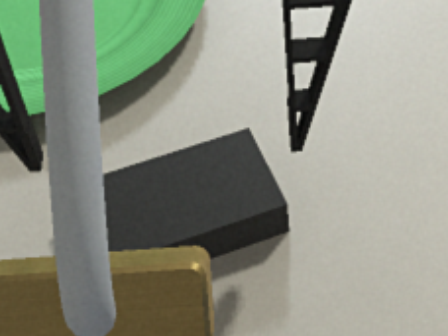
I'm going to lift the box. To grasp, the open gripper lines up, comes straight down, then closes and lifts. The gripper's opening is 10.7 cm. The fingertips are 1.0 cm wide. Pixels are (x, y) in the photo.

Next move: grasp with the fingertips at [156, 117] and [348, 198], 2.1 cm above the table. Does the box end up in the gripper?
No
